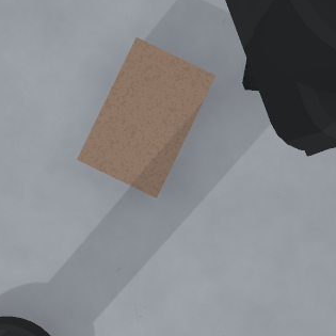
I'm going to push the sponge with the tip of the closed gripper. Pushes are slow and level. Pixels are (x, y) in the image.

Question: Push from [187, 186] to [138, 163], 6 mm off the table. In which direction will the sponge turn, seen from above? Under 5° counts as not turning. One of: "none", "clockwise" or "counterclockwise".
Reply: clockwise
